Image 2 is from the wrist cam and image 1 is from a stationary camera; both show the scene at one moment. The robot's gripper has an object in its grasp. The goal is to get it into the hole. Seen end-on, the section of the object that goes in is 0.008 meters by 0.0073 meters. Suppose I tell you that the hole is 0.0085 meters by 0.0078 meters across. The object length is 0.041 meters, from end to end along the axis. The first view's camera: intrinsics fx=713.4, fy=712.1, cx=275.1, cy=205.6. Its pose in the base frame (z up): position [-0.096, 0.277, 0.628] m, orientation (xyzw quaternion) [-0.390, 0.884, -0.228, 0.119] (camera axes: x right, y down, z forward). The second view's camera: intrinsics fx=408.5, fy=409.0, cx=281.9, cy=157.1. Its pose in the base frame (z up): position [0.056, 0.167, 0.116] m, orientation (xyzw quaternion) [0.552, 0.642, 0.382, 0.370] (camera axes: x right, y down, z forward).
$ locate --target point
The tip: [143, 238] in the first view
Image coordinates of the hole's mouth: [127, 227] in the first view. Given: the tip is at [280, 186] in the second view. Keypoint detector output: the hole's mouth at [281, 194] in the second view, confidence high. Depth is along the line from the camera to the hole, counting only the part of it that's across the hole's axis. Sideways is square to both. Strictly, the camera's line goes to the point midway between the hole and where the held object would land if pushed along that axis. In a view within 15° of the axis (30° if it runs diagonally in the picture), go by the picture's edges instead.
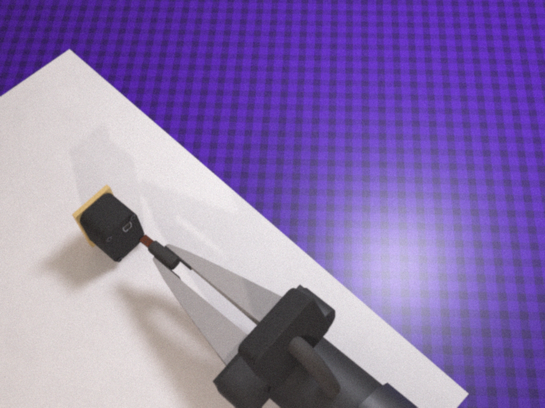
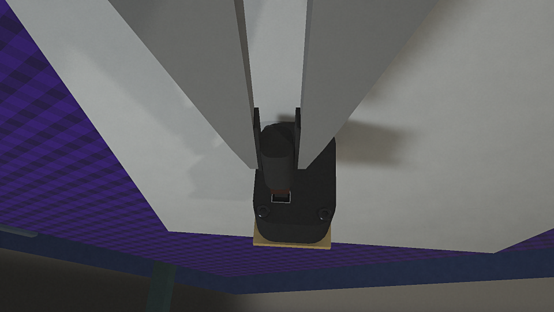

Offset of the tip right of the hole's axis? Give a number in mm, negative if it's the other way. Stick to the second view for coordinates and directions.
0
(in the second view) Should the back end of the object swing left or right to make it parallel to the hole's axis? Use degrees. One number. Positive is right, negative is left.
+2
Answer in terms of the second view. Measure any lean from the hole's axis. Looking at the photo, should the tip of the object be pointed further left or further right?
It should be pointed further left.
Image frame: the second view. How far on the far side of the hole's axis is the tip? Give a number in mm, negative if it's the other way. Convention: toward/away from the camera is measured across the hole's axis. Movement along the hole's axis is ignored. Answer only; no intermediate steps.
-5
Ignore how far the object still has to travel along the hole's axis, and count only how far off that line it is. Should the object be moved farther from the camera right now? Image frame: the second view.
Yes
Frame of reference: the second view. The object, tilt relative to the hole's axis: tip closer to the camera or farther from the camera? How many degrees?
0 degrees
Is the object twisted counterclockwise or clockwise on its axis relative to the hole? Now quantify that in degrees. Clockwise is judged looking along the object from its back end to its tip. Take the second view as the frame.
3 degrees counterclockwise
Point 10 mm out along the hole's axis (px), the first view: [134, 233]
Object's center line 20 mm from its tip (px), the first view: [158, 251]
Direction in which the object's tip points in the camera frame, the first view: [-0.77, -0.54, 0.34]
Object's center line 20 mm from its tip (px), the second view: [278, 166]
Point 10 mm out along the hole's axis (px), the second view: [281, 186]
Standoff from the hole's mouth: 23 mm
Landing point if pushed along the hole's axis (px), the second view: [280, 203]
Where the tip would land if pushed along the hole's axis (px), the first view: [126, 224]
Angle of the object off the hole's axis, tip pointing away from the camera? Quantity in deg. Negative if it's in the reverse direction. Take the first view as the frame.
0
